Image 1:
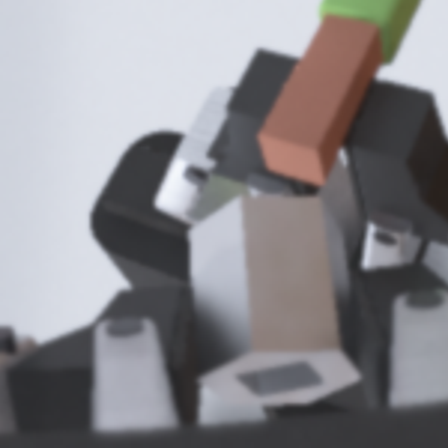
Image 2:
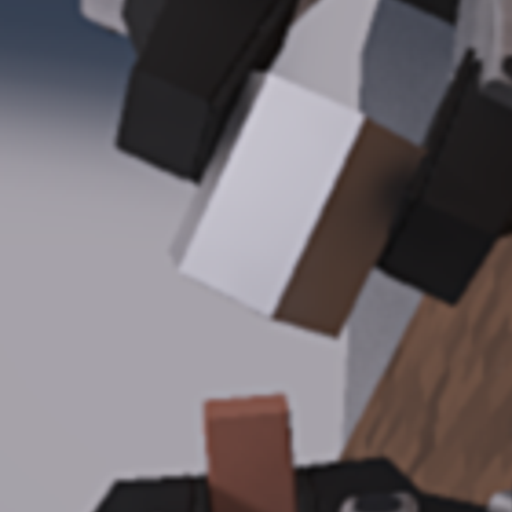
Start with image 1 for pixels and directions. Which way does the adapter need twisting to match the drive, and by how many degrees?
Clockwise, 9°
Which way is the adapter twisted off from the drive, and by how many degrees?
Counterclockwise, 9°
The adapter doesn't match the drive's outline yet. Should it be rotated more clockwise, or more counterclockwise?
It should be rotated more clockwise.
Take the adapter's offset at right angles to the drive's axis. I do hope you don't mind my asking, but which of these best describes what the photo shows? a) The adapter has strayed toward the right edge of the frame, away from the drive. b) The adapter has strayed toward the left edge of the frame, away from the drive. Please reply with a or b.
a
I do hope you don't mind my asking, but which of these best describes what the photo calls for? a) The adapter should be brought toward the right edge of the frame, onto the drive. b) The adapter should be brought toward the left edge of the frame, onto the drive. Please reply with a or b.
b
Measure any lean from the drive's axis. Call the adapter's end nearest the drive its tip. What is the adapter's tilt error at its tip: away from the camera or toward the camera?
The tip is off by 11° away from the camera.
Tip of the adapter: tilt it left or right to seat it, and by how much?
Right by 28°
